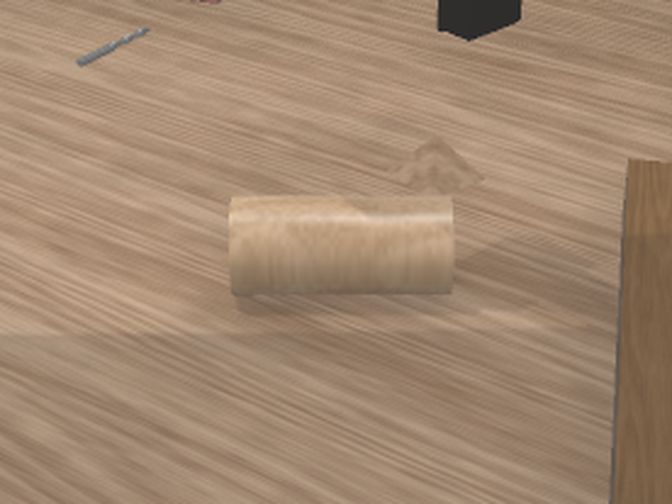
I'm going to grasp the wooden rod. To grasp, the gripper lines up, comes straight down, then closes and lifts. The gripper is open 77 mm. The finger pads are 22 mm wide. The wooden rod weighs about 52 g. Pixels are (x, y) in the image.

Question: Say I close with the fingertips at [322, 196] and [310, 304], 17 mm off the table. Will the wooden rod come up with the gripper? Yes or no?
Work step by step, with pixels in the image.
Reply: Way in: clear.
The fingers overlap it by 20 mm from their tips.
Width at the pads: 36 mm
Once gripped, the pads press on it head-on.
Weight: about 52 g
Center of mass: [342, 245], 10 mm horizontally from the middle of where it's gripped
The pads can hold that.
Answer: Yes
